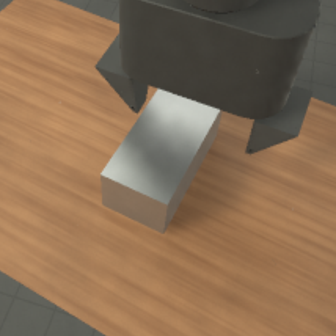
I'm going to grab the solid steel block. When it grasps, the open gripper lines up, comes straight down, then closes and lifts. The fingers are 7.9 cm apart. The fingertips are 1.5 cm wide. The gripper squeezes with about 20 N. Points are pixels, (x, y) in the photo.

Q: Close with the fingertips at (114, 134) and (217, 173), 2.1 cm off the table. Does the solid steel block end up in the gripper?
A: Yes
